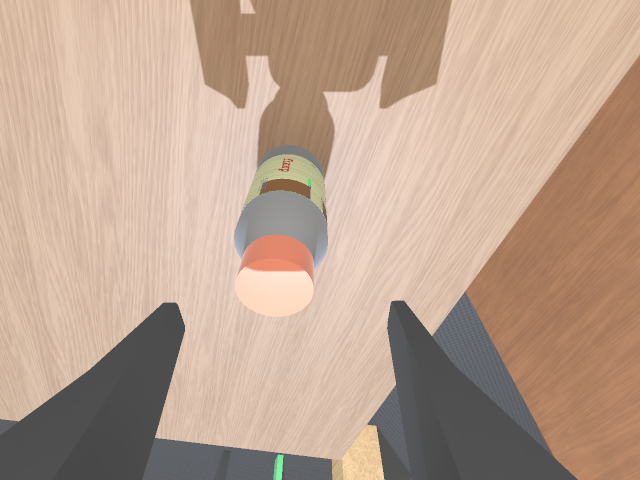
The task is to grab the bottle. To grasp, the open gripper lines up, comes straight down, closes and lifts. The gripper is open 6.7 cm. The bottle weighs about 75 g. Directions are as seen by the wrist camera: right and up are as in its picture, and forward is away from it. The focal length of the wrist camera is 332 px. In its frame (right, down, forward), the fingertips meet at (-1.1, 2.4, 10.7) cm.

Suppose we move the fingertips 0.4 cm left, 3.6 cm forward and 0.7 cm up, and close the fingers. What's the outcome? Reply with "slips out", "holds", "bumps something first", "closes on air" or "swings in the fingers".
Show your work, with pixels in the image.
Open fingertips: (207, 279) and (363, 278)
Their height above the table: 7.6 cm
Way in: clear.
The fingers overlap it by 2.0 cm from their tips.
Width at the pads: 2.7 cm
Once gripped, the pads press on it about 15° from head-on.
Weight: about 75 g
Center of mass: (285, 214), 1.1 cm horizontally from the middle of where it's gripped
The pads can hold that.
Answer: holds
